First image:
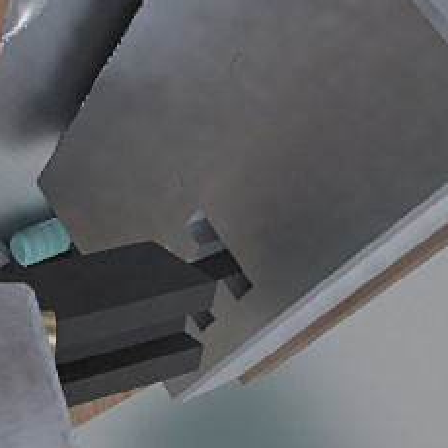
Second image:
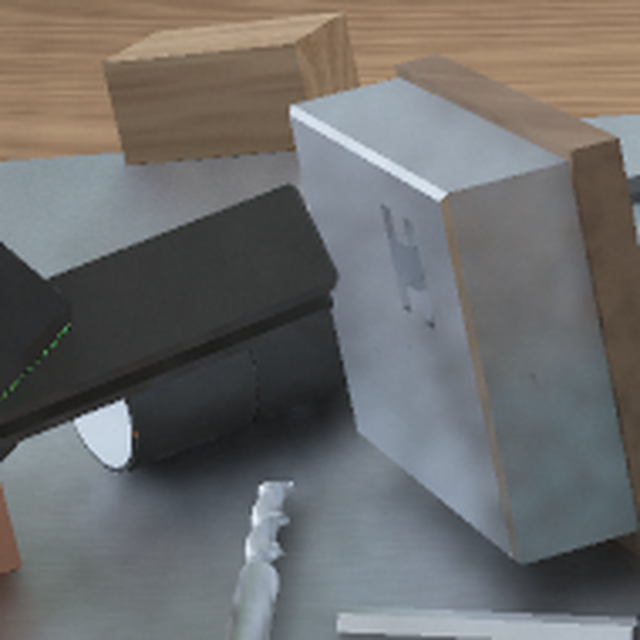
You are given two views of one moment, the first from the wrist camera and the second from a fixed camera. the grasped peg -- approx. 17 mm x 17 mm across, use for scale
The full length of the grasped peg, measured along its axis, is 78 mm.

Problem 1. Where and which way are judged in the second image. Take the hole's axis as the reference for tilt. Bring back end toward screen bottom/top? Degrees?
Toward screen top, 7°

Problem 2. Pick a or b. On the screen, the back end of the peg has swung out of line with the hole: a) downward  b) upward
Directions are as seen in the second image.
a

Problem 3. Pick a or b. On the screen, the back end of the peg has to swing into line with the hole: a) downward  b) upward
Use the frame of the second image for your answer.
b

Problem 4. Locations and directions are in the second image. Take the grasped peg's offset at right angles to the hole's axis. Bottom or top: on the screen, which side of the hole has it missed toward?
top

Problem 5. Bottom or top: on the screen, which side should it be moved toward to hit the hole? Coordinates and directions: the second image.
bottom

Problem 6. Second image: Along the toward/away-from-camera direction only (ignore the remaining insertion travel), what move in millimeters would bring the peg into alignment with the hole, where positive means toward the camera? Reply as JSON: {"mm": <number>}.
{"mm": 3.3}

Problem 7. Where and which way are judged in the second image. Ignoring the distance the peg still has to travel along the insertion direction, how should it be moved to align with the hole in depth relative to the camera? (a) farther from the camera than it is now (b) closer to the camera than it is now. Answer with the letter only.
b

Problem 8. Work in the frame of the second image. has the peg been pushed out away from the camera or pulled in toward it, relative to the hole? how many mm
pushed out away from the camera, 3.3 mm
